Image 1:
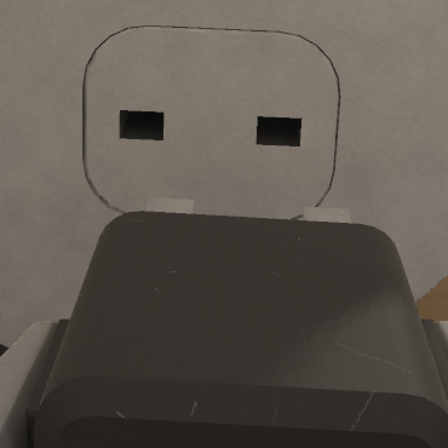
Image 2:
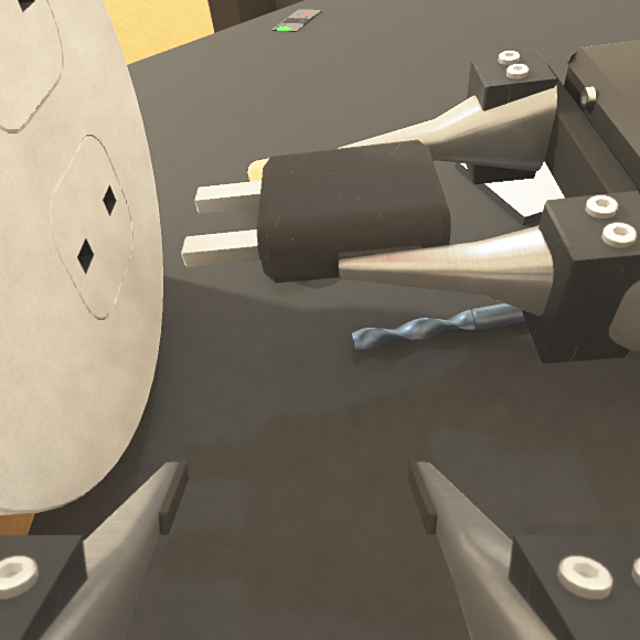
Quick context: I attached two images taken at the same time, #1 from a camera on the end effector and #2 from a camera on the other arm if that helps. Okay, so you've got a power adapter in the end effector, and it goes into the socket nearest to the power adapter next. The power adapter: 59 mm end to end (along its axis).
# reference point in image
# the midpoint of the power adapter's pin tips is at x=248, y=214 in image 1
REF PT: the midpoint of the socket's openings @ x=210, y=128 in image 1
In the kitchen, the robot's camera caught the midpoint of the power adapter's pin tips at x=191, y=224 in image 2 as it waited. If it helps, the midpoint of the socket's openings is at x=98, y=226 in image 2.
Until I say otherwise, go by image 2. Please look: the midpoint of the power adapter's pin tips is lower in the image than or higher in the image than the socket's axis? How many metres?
0.0018 m lower
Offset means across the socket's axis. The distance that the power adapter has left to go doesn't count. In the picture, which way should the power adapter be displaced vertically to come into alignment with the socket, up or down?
Up
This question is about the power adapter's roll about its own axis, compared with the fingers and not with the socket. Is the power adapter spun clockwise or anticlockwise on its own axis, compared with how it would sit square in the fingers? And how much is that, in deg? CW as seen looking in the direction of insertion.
4 degrees clockwise
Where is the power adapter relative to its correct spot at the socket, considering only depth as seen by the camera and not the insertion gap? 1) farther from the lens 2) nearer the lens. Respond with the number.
1
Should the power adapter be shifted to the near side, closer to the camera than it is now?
Yes
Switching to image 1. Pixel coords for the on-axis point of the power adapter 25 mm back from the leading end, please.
x=247, y=297
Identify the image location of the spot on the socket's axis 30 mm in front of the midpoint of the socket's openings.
x=201, y=199
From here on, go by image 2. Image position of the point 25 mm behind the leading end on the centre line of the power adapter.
x=292, y=214
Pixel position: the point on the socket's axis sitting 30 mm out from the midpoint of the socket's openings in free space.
x=225, y=213
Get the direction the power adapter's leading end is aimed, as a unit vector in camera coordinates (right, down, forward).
[-0.99, 0.08, 0.09]
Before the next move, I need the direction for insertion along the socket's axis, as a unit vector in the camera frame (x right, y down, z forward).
[-0.99, 0.08, 0.08]
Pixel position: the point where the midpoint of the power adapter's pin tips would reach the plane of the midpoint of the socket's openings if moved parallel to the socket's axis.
x=114, y=232
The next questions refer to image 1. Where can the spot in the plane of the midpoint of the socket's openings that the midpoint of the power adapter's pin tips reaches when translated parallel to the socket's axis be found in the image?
x=248, y=167
